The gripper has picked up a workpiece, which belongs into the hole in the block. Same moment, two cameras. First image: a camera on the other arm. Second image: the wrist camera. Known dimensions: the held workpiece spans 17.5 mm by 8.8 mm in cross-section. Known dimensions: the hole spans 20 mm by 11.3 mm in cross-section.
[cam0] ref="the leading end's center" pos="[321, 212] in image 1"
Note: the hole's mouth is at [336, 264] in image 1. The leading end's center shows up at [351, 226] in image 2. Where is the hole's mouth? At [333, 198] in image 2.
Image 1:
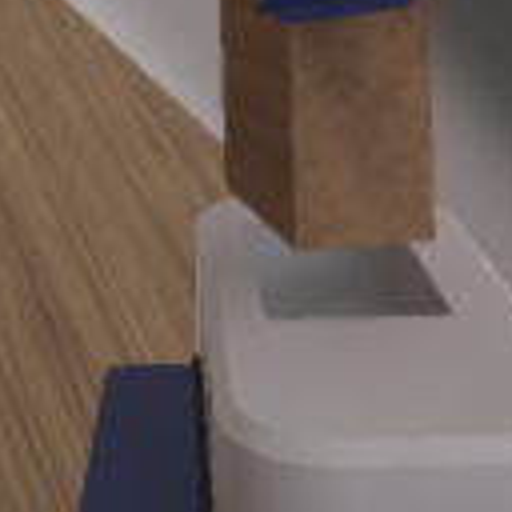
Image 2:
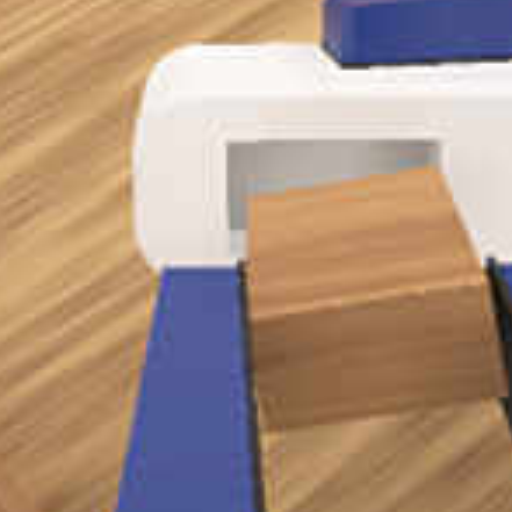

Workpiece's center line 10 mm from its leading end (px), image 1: [317, 62]
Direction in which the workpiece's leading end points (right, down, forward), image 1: [0.03, 1.00, 0.04]
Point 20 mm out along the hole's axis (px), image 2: [357, 295]
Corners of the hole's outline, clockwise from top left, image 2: [226, 140], [441, 139], [439, 255], [227, 256]
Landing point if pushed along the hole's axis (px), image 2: [347, 209]
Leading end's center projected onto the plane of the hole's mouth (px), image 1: [322, 270]
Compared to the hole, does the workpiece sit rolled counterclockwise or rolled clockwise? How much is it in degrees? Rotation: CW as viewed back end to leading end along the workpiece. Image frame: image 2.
Counterclockwise, 11°
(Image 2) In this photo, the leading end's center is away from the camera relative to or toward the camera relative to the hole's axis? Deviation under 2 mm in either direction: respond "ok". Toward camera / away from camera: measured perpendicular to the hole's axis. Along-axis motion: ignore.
ok
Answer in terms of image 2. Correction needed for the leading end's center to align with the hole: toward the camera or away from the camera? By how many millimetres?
Toward, 1.4 mm
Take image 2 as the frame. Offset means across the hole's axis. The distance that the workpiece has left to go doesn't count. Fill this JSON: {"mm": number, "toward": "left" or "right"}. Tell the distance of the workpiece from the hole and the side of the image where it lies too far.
{"mm": 1.0, "toward": "right"}
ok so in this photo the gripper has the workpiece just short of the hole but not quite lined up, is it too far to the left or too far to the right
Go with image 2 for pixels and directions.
too far to the right
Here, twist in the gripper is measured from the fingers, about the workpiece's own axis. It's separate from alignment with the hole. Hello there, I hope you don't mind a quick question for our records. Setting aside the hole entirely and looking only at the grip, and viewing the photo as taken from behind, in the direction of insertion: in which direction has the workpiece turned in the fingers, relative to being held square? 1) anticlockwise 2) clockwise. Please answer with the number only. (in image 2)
1
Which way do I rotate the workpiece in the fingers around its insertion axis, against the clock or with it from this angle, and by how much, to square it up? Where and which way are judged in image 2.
With the clock, 11°
